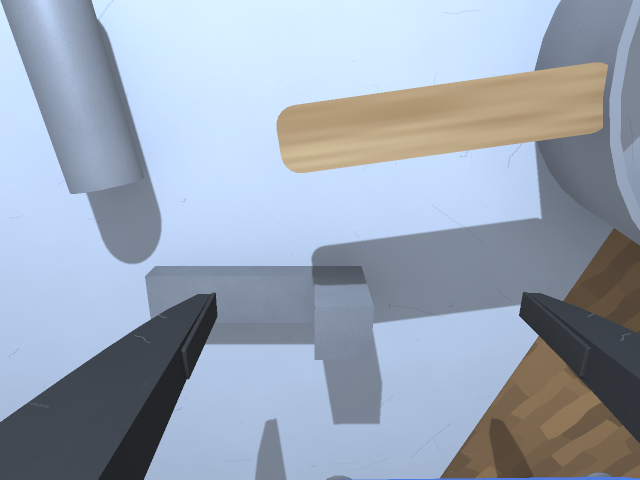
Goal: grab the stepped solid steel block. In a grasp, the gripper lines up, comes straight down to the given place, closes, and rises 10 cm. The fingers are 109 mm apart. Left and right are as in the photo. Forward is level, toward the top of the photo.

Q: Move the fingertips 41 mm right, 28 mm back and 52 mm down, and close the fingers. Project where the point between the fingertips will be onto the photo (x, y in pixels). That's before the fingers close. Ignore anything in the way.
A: (434, 306)

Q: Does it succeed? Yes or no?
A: No
